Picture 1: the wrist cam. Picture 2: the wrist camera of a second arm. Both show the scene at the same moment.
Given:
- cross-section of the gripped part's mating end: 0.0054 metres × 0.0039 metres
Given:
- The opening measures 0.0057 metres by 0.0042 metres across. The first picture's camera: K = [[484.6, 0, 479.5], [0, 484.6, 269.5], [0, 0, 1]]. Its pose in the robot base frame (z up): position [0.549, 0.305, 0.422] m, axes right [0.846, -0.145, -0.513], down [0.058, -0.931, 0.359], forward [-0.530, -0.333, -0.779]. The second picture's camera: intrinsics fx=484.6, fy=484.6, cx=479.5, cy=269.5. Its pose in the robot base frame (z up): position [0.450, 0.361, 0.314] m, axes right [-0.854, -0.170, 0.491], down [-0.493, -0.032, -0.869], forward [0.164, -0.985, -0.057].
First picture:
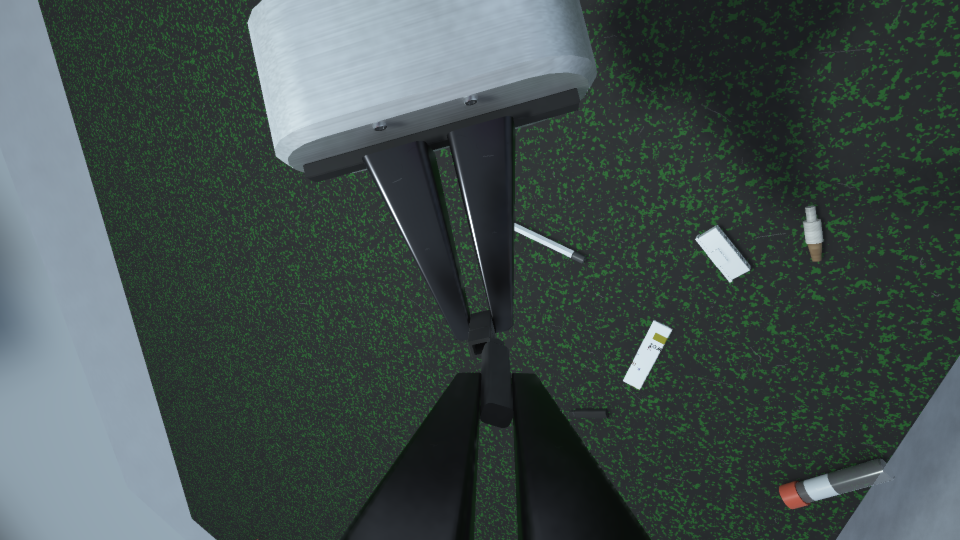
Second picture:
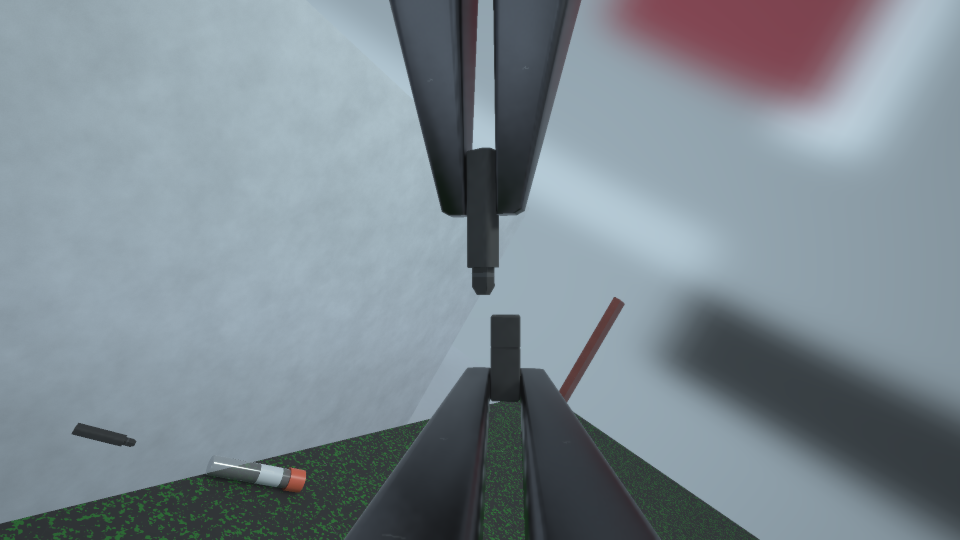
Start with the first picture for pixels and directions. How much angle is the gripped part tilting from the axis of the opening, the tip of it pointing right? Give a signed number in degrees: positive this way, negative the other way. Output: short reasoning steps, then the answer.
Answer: Tip at [494, 341]
30 mm back along its center line: [496, 392]
If it were straight, that would be at [494, 392]
The difference has a component of 1.9 px right
At about 3.59 px/mm, that's 1.9 / 3.59 = 0.5 mm
Its rear end leans asin(0.5 / 30) = 1° that way, so its tip points left
Final answer: -1
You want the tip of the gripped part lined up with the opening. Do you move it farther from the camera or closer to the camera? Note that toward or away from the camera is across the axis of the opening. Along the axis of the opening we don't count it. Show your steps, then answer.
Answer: The first picture: tip at [494, 341], opening at [481, 348]
The second picture: tip at [483, 294], opening at [505, 315]
Let g be the gap along the axis, d the offset away from the first picture's camera, and s the offset to the right in the first picture
s ≈ 4.7 mm
In the first picture it looks -2.7 mm out along the axis: 0.49 g + 0.87 d - 0.02 s = -2.7
In the second picture it looks 5.5 mm out along the axis: 1.0 g + 0.06 d + 0.02 s = 5.5
Solving: g = 5.8 mm, d = -6.3 mm
Final answer: Farther
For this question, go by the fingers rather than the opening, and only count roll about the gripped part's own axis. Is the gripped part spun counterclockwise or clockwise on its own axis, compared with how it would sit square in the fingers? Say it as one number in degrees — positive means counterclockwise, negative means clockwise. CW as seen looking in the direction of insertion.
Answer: -19
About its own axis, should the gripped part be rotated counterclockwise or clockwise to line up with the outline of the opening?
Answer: Counterclockwise
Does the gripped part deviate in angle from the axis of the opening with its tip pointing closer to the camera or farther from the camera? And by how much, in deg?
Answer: 0 degrees
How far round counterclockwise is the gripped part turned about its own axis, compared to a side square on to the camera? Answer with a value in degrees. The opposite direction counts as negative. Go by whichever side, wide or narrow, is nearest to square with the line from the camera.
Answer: -20
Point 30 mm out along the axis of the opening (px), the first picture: [477, 398]
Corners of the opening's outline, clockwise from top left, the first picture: [471, 345], [487, 341], [490, 351], [474, 355]
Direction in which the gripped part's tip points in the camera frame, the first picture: [0.02, -0.34, 0.94]
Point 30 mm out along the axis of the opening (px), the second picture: [506, 211]
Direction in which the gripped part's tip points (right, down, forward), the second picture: [0.01, 1.00, -0.03]
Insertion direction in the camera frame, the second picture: [-0.01, 1.00, -0.03]
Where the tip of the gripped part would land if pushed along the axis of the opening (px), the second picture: [483, 315]
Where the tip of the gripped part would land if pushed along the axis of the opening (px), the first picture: [495, 333]
